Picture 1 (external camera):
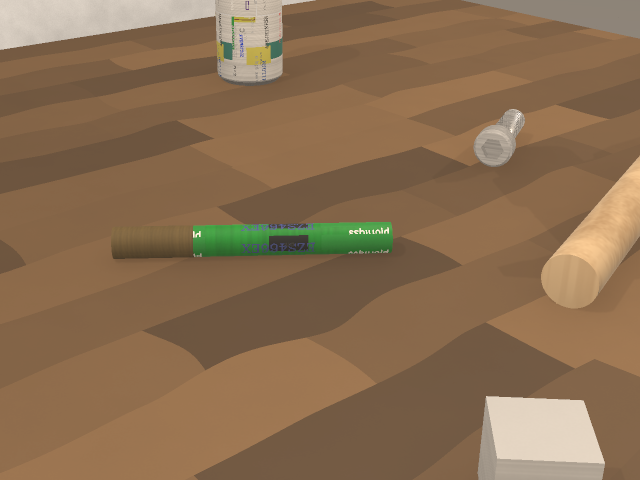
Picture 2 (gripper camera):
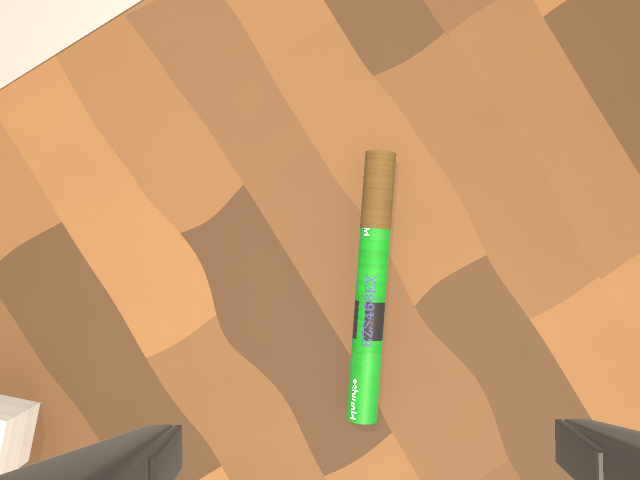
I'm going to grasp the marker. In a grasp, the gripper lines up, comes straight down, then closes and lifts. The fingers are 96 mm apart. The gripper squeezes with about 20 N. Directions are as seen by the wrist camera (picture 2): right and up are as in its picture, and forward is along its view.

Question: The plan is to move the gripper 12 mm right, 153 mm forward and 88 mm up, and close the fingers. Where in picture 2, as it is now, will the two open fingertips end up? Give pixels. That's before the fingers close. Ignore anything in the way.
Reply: (276, 175) and (456, 172)

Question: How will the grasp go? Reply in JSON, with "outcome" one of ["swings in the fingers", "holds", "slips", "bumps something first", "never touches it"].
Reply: {"outcome": "holds"}

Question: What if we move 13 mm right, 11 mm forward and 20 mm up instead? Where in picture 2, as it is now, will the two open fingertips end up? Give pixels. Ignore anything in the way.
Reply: (240, 358) and (585, 353)

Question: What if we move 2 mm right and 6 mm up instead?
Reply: (188, 422) and (560, 417)
